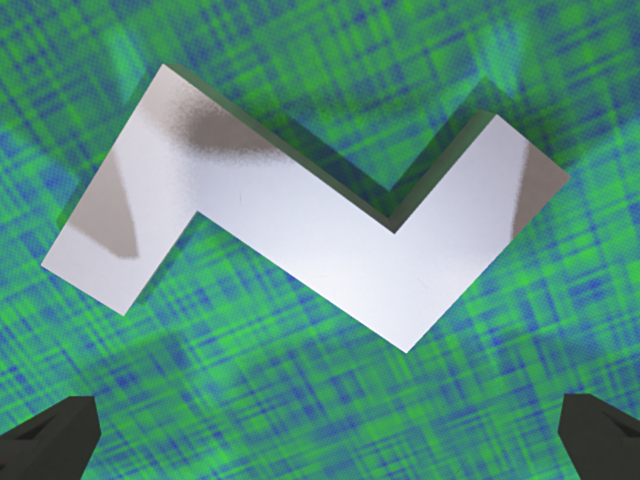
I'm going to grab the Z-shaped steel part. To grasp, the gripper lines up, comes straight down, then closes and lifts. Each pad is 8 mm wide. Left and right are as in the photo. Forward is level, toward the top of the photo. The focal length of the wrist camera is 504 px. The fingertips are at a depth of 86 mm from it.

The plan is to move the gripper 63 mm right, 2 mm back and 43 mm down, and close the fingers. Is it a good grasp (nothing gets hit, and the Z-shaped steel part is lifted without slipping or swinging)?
No

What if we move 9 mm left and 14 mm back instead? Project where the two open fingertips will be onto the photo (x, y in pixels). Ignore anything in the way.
[62, 478] and [500, 477]
